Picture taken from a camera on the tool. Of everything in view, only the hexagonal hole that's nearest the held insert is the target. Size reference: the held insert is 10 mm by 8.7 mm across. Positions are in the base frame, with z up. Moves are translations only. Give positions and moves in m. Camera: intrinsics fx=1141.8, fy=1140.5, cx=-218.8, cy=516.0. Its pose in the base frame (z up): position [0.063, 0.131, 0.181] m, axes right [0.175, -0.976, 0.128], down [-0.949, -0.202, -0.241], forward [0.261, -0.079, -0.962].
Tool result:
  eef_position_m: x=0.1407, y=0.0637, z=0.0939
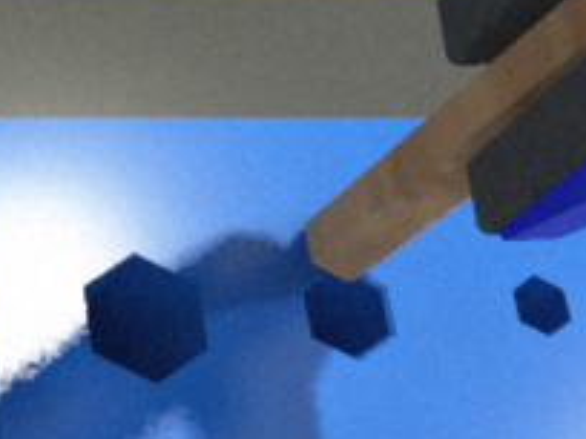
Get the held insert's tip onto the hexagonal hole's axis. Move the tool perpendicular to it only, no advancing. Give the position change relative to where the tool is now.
x=-0.0078, y=-0.0021, z=0.0000
